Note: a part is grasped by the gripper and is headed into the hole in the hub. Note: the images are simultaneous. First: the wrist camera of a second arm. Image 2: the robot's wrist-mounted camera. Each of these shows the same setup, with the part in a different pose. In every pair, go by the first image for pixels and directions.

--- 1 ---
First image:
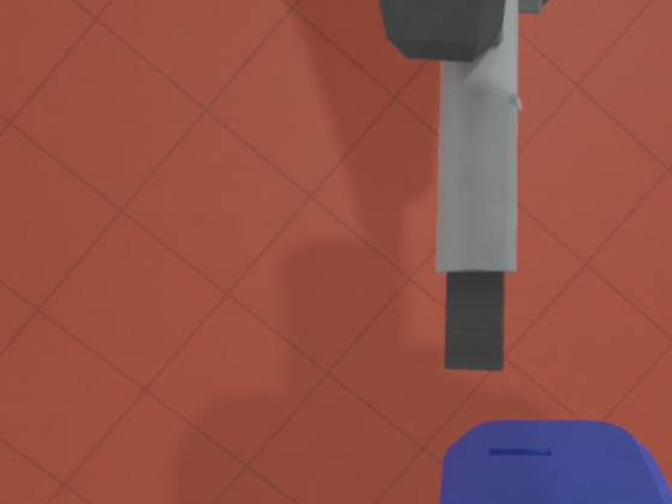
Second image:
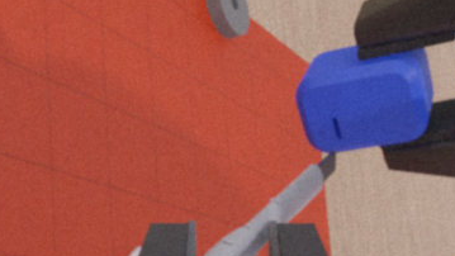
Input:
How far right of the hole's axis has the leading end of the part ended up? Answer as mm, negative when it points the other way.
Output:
-3.9

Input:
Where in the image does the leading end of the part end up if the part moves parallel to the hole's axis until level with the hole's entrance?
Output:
(473, 451)

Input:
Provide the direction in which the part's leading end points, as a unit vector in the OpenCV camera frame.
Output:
[-0.02, 0.98, -0.18]

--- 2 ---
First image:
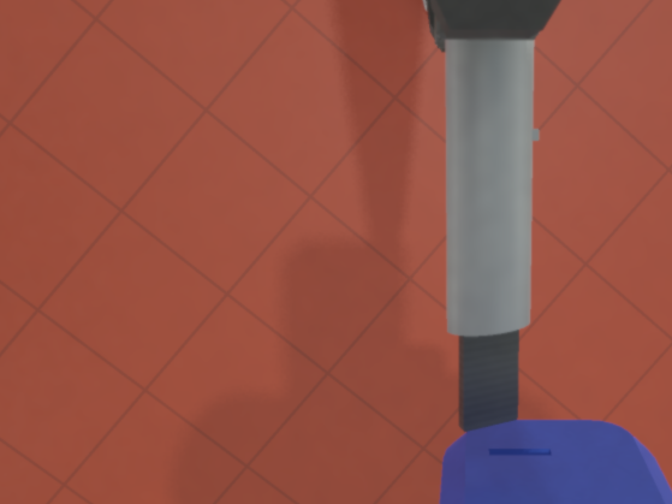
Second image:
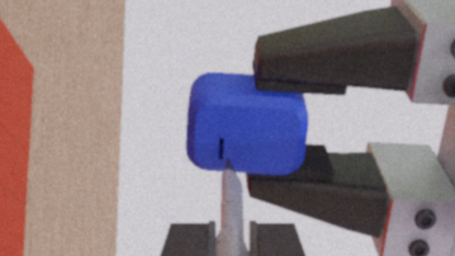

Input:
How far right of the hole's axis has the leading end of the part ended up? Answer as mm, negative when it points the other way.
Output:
-2.5

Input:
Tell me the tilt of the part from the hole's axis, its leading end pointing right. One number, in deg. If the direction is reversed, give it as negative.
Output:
0.0

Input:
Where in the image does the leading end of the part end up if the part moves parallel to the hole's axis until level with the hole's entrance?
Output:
(488, 467)

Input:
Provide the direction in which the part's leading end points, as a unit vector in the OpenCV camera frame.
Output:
[0.00, 0.99, 0.16]

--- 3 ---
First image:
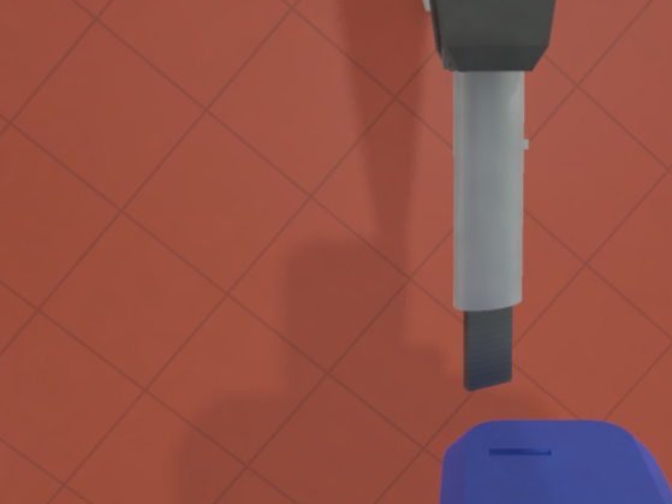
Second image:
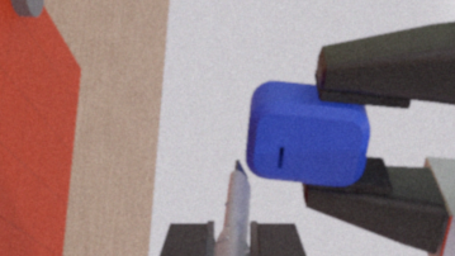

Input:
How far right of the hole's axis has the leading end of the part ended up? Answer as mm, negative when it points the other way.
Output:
-2.9

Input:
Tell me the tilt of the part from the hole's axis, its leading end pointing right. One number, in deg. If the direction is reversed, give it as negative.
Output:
0.0

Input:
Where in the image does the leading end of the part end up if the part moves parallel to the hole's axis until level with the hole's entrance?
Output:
(488, 408)

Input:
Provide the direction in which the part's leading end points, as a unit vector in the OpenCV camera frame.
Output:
[0.00, 0.99, 0.16]

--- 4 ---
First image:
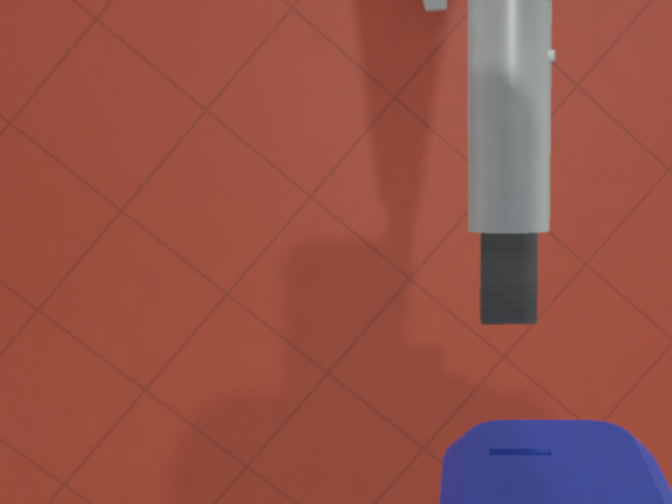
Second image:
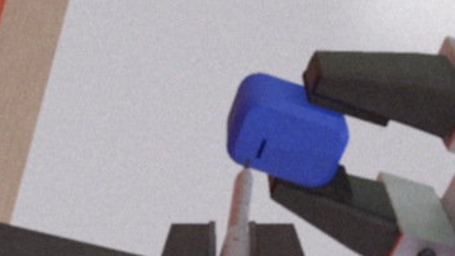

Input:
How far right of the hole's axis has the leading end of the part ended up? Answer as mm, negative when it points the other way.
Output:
-1.1

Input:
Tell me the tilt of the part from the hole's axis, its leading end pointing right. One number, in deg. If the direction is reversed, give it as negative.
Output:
+0.3

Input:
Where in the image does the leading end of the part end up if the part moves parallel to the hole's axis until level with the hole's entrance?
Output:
(507, 431)

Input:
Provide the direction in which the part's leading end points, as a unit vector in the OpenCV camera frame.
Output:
[0.00, 1.00, 0.09]

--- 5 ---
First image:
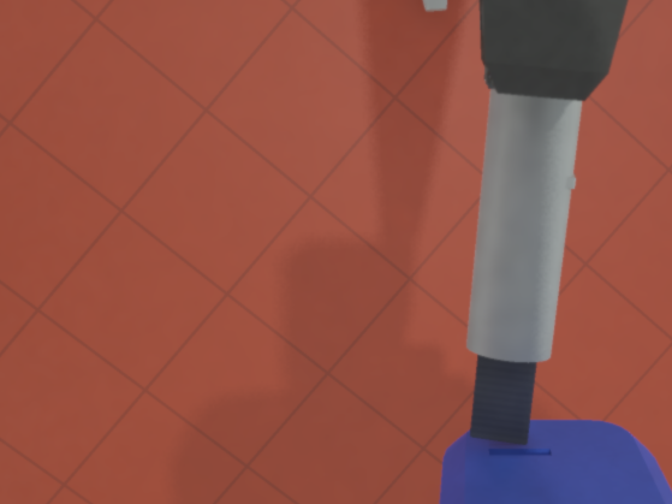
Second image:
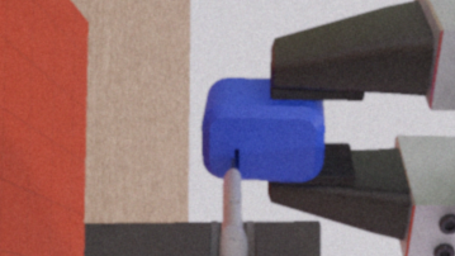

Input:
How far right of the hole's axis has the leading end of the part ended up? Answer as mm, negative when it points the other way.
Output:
-1.8

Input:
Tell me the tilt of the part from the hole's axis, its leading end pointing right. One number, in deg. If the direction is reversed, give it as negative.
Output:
-5.3

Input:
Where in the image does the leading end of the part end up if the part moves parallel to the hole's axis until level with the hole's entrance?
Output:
(498, 445)

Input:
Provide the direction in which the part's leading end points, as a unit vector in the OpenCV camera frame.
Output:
[-0.09, 0.97, 0.22]

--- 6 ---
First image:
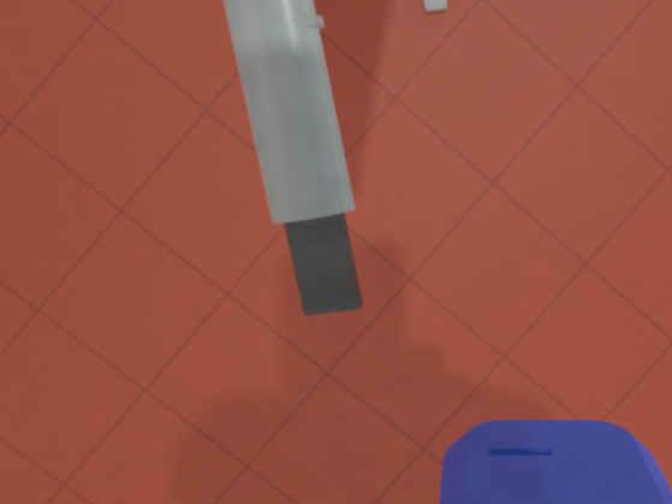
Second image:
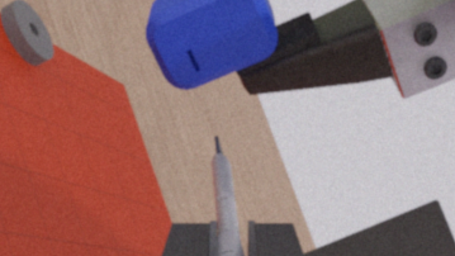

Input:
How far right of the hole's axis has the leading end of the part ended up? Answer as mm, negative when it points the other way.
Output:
-15.2

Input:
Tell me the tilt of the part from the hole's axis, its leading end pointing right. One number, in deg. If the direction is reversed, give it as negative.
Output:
+9.8

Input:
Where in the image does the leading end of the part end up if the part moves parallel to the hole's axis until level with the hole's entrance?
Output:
(338, 448)

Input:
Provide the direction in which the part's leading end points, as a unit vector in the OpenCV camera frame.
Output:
[0.17, 0.97, 0.15]
